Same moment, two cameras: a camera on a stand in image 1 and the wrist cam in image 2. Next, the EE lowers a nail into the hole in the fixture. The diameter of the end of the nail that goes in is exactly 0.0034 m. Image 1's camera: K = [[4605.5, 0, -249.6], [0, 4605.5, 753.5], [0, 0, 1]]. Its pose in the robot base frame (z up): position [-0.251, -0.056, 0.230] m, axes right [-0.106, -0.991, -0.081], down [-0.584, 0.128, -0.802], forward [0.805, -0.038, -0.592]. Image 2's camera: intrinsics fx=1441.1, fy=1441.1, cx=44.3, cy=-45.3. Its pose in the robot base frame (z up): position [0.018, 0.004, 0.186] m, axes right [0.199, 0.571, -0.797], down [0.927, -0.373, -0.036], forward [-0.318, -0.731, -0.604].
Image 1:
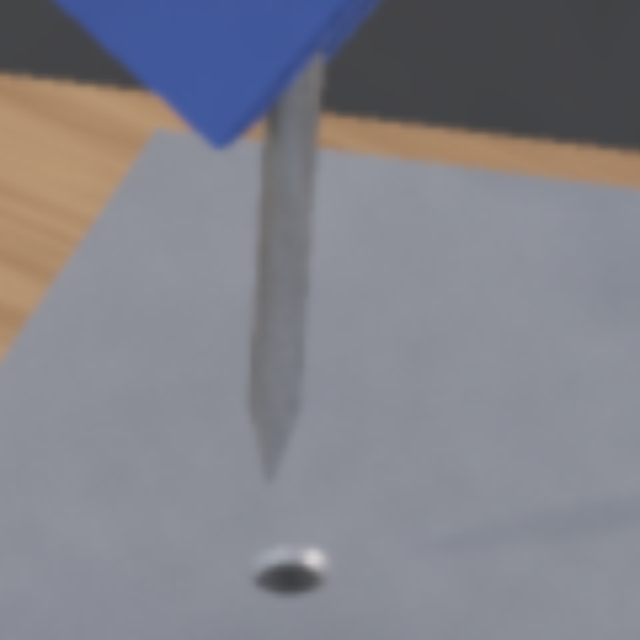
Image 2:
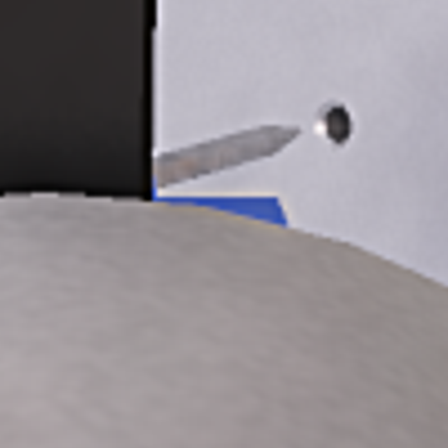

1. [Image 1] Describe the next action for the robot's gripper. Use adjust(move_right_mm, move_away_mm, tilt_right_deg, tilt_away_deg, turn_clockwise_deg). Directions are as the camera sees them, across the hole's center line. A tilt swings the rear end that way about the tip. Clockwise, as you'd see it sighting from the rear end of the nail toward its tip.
adjust(1.2, -0.6, -4, -9, 0)
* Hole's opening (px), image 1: (289, 570)
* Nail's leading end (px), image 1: (269, 480)
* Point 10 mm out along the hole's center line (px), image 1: (287, 439)
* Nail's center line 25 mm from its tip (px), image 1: (292, 107)
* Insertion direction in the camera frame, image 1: [0.08, 0.80, 0.59]
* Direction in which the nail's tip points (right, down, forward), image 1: [0.00, 0.89, 0.46]
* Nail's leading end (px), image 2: (301, 131)
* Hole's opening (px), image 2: (332, 124)
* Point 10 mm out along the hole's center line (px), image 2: (270, 128)
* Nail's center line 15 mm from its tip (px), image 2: (198, 160)
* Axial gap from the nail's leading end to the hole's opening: 6.5 mm
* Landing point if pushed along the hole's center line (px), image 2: (341, 128)
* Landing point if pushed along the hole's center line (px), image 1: (271, 565)

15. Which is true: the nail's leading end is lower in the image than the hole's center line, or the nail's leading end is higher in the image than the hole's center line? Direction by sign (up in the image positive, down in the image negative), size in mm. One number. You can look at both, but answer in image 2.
-0.5
